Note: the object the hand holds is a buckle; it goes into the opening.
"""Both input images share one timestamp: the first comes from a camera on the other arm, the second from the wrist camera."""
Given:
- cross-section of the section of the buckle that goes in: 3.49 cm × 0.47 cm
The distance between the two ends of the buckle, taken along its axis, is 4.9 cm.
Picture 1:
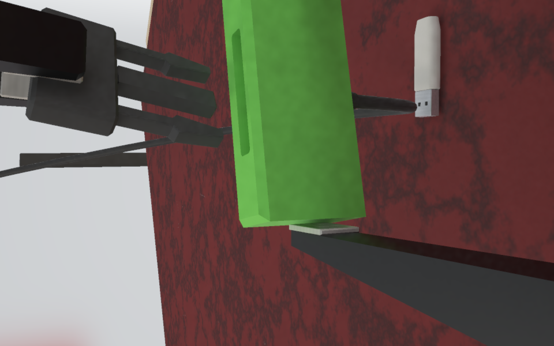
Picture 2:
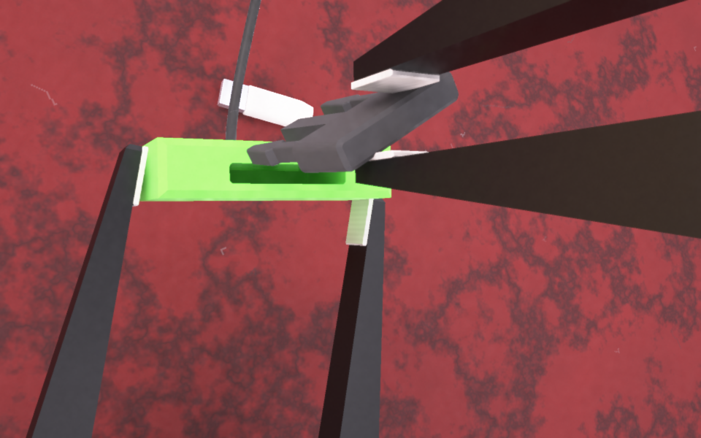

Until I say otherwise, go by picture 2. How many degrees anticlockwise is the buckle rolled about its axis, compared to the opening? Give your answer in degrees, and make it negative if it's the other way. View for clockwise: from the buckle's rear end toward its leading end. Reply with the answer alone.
30
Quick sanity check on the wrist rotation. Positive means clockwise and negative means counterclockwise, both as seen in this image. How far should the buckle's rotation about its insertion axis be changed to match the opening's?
30°
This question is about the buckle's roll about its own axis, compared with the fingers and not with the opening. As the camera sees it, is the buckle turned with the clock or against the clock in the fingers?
against
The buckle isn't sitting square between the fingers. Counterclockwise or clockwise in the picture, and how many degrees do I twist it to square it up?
Clockwise, 30°
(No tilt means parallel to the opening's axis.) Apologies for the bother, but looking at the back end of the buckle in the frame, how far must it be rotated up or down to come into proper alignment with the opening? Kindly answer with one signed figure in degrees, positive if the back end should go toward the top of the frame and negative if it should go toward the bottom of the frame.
+5°
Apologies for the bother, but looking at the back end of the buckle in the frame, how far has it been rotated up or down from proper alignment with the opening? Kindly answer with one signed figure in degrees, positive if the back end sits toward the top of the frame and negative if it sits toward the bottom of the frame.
-5°
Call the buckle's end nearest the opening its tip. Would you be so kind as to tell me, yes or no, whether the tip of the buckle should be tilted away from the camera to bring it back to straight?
Yes
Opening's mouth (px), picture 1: (240, 91)
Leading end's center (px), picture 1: (212, 105)
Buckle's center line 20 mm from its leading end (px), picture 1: (146, 88)
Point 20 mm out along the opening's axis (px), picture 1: (170, 86)
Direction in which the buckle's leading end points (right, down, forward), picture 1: [0.85, 0.18, 0.49]
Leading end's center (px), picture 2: (292, 131)
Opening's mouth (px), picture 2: (289, 174)
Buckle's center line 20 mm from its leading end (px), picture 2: (331, 127)
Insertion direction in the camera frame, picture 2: [-0.44, 0.00, 0.90]
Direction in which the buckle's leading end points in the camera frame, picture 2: [-0.59, -0.04, 0.81]
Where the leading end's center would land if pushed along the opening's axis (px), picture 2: (287, 133)
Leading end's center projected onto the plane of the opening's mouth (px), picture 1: (223, 106)
